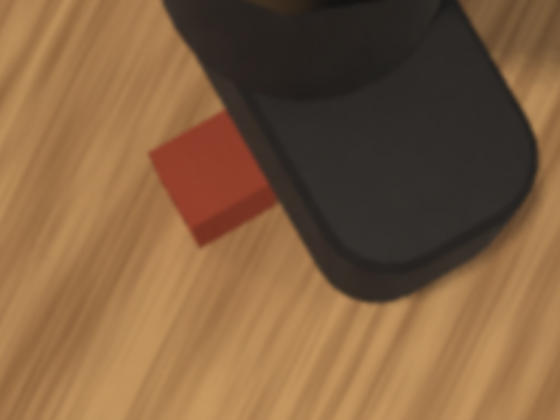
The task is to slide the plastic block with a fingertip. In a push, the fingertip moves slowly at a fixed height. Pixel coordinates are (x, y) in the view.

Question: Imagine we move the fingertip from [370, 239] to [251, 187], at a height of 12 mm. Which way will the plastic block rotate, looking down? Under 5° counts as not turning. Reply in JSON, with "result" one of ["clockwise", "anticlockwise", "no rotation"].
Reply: {"result": "anticlockwise"}
